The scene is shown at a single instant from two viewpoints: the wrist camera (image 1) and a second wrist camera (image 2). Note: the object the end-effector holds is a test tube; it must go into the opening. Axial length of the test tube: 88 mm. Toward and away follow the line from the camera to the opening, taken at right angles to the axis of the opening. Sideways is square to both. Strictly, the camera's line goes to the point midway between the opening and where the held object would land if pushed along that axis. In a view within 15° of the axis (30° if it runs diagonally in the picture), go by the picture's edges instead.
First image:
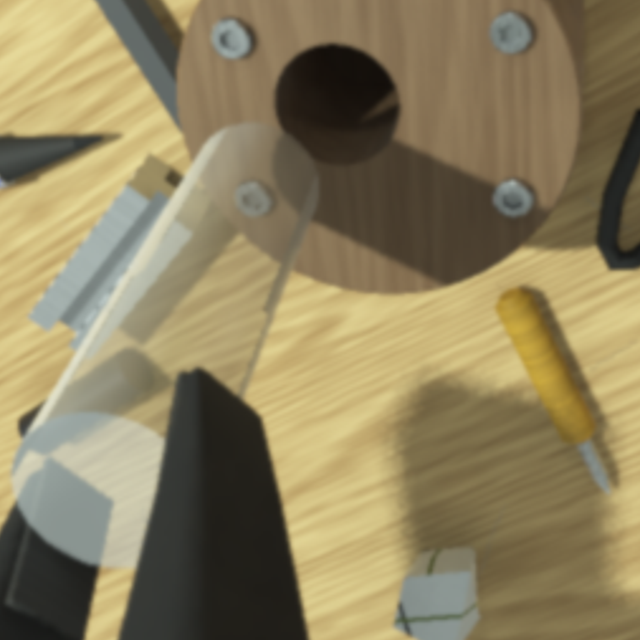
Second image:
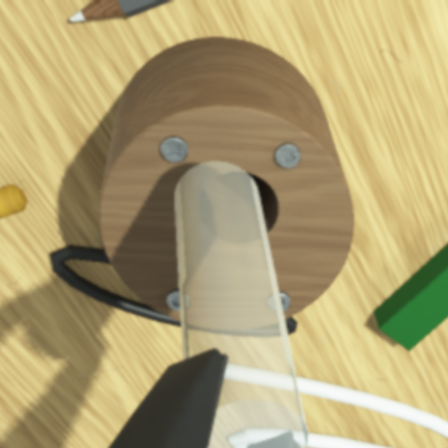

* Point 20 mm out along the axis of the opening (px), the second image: (242, 244)
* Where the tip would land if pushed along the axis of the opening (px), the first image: (277, 141)
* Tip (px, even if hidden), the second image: (217, 197)
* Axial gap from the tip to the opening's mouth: 16.3 mm
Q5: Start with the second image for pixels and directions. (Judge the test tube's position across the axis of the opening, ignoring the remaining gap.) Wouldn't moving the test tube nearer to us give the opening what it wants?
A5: No
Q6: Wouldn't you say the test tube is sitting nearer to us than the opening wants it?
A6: Yes
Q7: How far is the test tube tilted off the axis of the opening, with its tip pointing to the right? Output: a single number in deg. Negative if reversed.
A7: -2
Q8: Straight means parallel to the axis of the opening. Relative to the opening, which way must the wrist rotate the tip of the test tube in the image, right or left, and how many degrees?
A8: Right, 2 degrees
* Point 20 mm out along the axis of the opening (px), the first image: (316, 153)
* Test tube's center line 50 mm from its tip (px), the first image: (187, 325)
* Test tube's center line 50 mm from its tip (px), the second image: (232, 315)
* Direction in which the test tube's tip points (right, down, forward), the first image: [0.09, -0.53, 0.84]
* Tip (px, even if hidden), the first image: (258, 180)
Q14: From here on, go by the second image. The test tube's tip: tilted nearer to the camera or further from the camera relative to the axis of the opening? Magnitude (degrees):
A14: Nearer, 2 degrees
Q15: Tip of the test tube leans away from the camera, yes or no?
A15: No
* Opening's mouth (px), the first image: (337, 106)
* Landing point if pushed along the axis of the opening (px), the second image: (215, 169)
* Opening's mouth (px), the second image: (239, 208)
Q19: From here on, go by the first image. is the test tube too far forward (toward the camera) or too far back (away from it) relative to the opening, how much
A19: too far back, 10.9 mm
